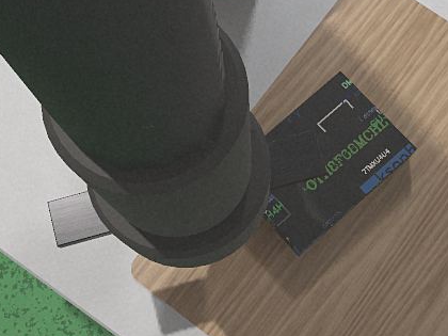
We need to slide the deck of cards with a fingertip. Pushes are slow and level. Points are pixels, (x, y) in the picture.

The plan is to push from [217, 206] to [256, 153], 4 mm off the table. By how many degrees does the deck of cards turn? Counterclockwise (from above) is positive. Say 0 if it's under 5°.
-26
